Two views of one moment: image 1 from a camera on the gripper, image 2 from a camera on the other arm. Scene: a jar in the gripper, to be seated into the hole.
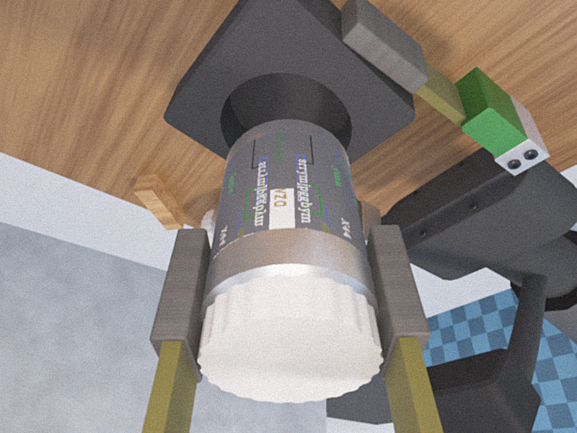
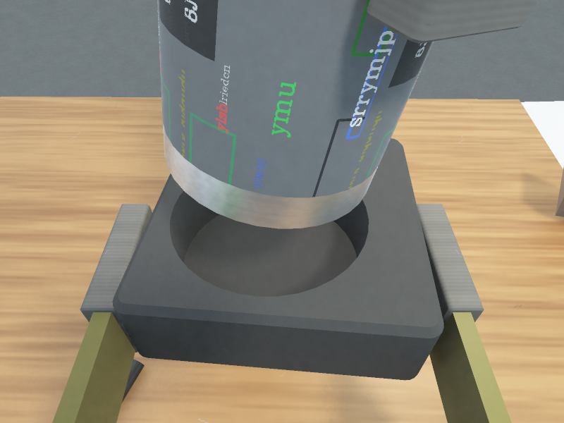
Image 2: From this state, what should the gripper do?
Tilt the jar's rear end 9.8° left, pivoting on its leading end. Shift the jar 3.6 mm away from the camera. Then slide it straight in.
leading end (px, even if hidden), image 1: (287, 171)
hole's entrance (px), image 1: (285, 132)
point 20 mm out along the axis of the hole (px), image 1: (280, 162)
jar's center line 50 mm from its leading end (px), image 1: (288, 262)
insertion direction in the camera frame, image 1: [0.10, -0.78, 0.62]
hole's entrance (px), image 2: (269, 212)
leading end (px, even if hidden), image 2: (269, 158)
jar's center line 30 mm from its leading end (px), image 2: (291, 43)
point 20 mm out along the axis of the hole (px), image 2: (268, 160)
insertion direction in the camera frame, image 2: [0.00, 0.71, 0.70]
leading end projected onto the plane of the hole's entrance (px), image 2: (271, 221)
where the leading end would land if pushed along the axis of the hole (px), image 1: (292, 135)
